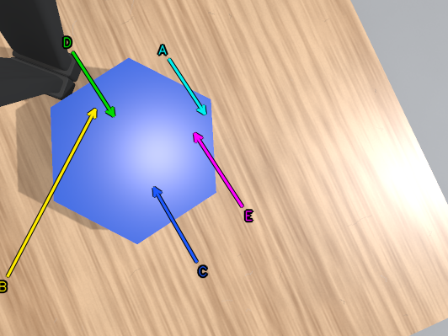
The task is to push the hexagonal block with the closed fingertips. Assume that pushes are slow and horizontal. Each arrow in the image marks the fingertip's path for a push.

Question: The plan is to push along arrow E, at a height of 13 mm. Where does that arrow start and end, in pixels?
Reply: From [242, 206] to [195, 134]

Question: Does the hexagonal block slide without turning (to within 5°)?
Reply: No.
